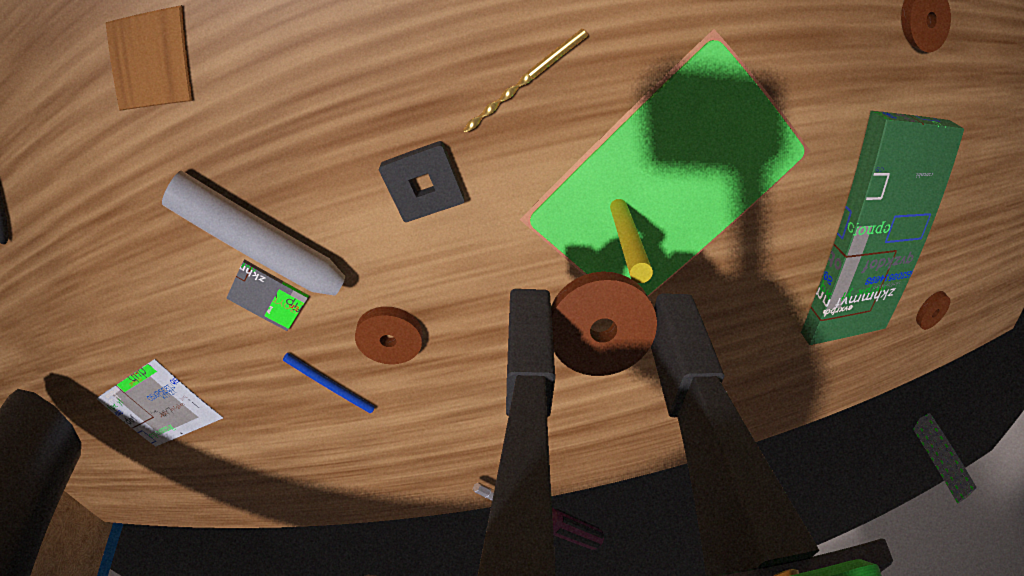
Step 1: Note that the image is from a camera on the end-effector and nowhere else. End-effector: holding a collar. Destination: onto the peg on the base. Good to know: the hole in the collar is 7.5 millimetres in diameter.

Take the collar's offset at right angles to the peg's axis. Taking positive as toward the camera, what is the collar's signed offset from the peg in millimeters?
-10.2 mm
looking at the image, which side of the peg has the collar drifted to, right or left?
left
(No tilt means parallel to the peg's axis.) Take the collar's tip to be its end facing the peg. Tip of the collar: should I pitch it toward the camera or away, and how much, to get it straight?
Toward, 5°
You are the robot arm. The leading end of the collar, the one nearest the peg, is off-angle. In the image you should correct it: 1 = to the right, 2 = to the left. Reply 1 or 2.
1
